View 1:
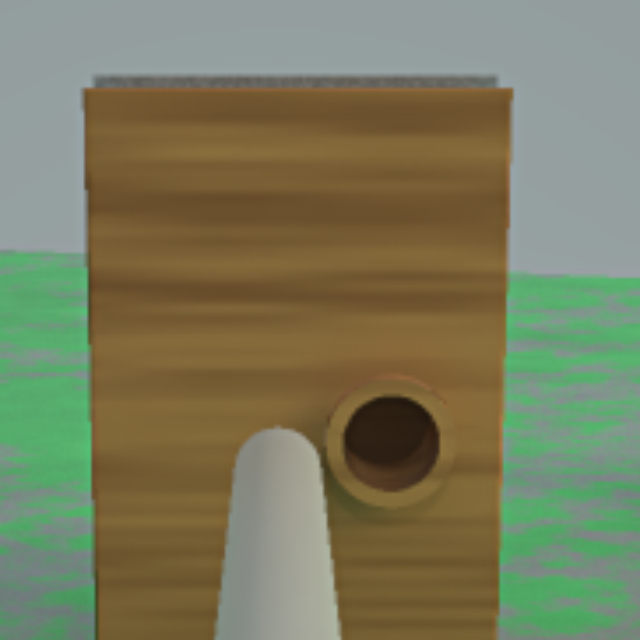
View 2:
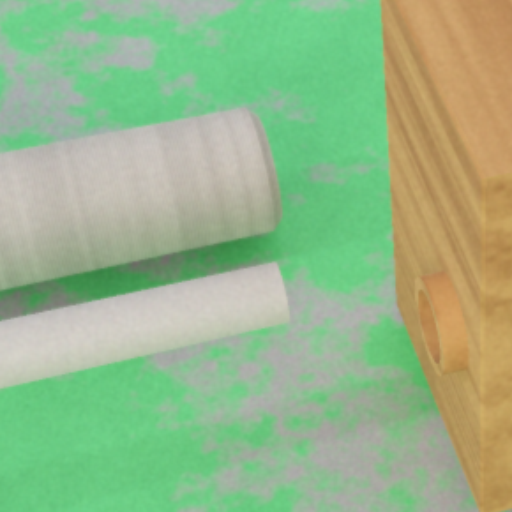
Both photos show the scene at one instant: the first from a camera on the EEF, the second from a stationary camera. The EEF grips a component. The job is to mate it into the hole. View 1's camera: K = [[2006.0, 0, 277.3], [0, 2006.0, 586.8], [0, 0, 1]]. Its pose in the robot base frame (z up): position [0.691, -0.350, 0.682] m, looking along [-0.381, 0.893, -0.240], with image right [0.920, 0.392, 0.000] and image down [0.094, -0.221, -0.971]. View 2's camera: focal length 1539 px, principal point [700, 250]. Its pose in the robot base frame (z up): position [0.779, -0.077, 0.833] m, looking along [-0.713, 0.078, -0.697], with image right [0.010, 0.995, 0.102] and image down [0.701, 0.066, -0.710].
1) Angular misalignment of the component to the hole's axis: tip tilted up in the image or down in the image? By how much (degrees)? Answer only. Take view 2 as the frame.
0°
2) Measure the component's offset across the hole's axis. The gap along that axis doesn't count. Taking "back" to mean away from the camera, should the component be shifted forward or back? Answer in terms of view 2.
forward
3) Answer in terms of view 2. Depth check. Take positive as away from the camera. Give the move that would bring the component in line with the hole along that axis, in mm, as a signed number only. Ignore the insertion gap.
-10.0
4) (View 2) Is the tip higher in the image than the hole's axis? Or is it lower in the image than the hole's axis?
Higher
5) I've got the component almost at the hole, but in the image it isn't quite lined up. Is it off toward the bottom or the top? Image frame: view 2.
top
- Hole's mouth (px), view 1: [391, 443]
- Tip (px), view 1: [277, 470]
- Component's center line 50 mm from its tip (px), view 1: [277, 563]
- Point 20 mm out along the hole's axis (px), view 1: [400, 471]
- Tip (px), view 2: [282, 292]
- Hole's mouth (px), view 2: [429, 326]
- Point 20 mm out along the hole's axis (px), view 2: [311, 354]
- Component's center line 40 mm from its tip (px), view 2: [34, 347]
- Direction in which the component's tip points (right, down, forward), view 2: [0.91, -0.21, 0.35]
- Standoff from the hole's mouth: 21.3 mm
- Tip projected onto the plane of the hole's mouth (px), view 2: [404, 264]
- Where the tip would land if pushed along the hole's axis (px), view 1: [277, 441]
